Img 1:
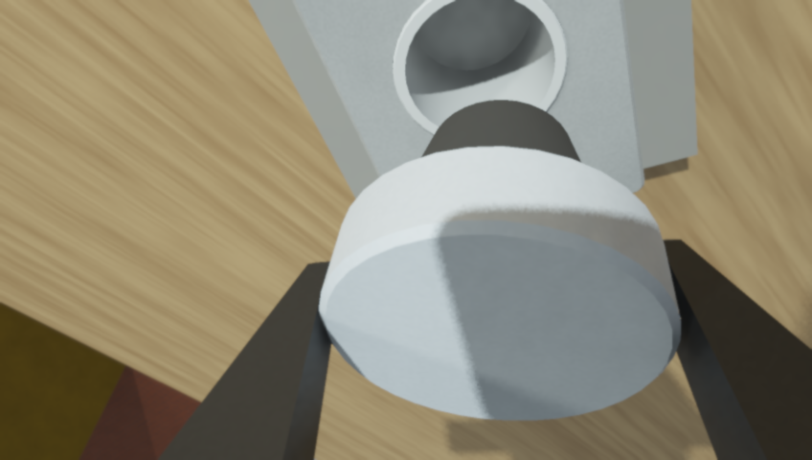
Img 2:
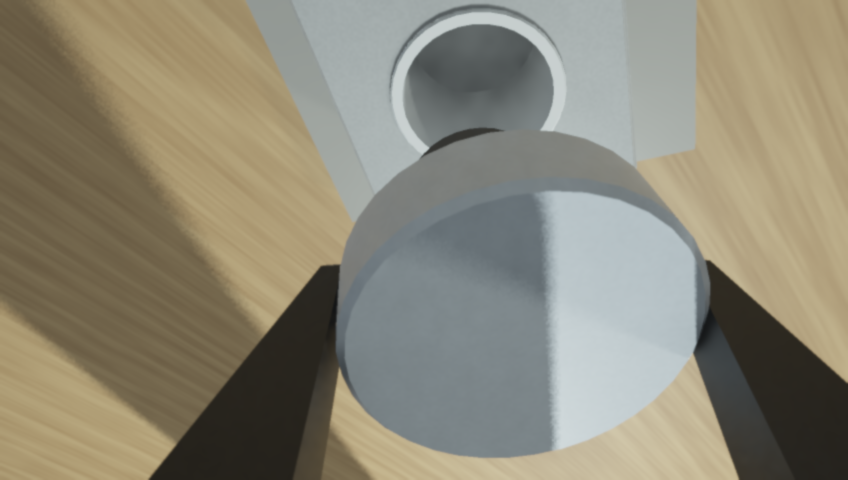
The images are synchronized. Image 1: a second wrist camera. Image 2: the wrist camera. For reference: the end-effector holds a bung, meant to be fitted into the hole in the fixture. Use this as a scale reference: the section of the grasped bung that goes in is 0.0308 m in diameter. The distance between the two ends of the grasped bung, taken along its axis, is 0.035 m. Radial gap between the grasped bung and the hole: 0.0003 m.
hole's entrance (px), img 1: (479, 71)
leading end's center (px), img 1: (499, 159)
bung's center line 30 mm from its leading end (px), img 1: (491, 310)
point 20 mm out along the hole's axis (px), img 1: (486, 119)
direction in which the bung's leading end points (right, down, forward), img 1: [0.15, -0.73, 0.66]
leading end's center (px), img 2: (476, 193)
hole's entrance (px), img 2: (477, 99)
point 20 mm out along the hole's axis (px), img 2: (481, 150)
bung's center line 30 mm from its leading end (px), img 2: (515, 316)
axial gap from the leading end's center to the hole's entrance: 33.2 mm
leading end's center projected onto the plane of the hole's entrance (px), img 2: (471, 98)
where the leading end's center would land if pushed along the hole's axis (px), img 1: (485, 71)
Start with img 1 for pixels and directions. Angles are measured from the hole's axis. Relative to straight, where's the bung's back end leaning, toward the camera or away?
It's leaning away from the camera.
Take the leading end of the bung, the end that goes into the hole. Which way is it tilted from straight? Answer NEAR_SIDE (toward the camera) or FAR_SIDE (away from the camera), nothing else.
NEAR_SIDE
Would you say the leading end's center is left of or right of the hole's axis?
right
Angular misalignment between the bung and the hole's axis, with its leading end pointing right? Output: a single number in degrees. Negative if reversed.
+8
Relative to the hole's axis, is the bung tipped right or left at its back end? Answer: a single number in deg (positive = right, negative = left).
-8
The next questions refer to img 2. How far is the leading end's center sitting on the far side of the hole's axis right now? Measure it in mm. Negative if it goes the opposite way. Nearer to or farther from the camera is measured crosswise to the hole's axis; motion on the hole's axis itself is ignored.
-0.2
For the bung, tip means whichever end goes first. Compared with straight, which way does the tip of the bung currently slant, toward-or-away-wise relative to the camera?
Away from the camera
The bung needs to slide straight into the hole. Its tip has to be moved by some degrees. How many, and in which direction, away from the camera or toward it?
6 degrees, toward the camera.
